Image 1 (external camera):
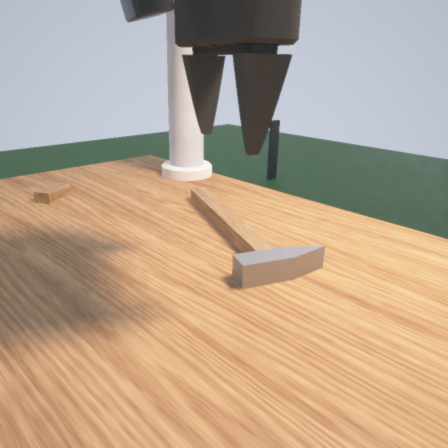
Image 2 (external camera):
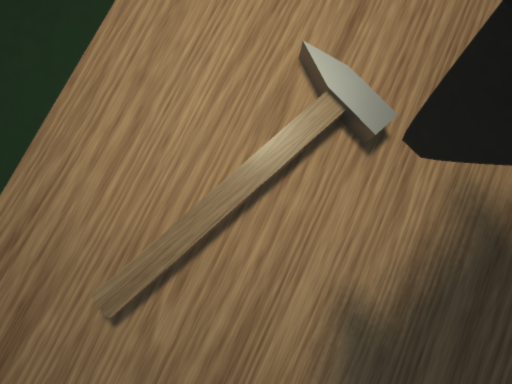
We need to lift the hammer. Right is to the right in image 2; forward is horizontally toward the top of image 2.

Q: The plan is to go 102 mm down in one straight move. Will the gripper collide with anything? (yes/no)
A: no
